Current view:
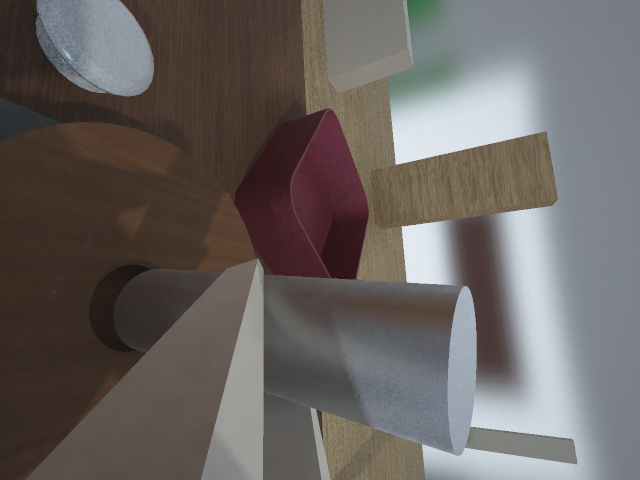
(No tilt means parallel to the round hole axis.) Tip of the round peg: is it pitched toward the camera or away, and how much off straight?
Away, 7°
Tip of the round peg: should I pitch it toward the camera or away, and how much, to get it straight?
Toward, 7°
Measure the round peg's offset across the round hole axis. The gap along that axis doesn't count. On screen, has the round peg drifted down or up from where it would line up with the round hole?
Down
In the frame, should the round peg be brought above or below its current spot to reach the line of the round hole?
Above
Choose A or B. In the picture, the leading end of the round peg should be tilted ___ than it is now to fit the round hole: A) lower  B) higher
A
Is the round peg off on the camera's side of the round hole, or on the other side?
the other side
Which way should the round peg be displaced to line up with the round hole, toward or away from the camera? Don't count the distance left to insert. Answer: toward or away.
toward
